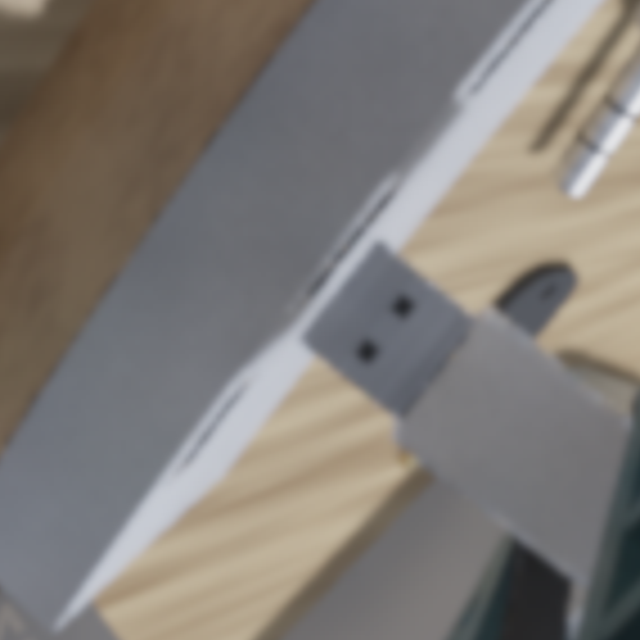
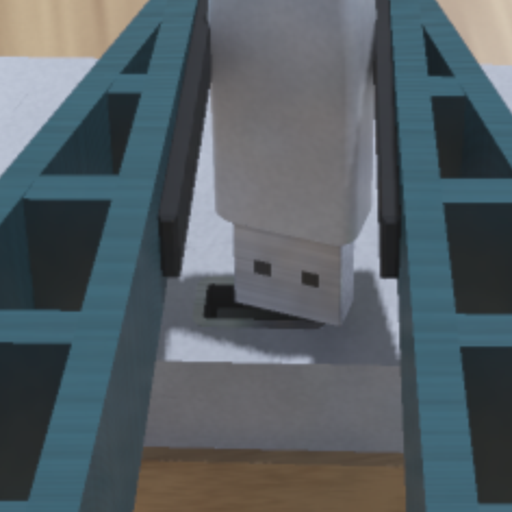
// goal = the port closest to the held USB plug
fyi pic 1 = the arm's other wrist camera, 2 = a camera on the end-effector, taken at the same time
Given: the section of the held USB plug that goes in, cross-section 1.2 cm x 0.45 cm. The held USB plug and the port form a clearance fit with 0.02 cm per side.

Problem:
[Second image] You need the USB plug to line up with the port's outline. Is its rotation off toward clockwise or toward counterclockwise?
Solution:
It's off toward clockwise.
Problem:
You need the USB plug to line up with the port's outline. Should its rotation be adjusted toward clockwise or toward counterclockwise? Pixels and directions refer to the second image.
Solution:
It should be adjusted toward counterclockwise.
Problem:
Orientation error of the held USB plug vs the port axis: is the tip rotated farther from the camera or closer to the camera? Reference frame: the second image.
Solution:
closer
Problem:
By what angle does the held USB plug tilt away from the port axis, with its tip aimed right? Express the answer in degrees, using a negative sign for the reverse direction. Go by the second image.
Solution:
-1
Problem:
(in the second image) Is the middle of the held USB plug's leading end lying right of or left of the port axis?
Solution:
right
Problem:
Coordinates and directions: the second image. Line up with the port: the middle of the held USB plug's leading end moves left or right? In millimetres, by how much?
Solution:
3.5 mm left
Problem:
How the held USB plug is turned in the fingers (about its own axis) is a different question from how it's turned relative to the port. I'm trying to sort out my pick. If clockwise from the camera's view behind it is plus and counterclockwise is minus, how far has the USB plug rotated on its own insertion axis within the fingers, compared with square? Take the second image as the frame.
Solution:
18°
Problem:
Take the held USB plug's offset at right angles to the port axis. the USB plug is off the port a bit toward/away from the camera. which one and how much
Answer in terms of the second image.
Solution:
toward, 1.6 mm
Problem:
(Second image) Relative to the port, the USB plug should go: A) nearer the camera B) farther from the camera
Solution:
B
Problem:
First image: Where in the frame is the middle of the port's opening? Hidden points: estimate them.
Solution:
x=351, y=244
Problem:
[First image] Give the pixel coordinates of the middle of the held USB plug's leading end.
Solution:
x=338, y=288
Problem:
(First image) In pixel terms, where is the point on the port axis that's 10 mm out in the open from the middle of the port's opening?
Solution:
x=432, y=314
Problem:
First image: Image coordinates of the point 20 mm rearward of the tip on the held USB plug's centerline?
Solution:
x=504, y=421
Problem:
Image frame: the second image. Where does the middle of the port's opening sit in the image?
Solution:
x=261, y=302
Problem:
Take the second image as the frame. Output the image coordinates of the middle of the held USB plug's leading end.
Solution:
x=294, y=301
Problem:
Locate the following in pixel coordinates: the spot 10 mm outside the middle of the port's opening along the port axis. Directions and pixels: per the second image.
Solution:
x=258, y=237
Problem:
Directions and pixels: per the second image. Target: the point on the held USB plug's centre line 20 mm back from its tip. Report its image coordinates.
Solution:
x=293, y=148
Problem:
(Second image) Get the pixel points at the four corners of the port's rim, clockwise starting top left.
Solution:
x=207, y=283, x=319, y=286, x=317, y=321, x=202, y=318
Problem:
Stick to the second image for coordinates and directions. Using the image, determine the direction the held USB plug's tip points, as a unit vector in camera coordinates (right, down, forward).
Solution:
[-0.01, 0.89, 0.46]
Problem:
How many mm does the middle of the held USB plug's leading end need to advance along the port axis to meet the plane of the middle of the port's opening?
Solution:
1.7 mm
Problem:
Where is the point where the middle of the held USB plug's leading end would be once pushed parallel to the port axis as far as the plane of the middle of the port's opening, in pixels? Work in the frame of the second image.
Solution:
x=294, y=312
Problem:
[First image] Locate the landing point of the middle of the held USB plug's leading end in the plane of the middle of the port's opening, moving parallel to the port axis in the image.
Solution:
x=324, y=276
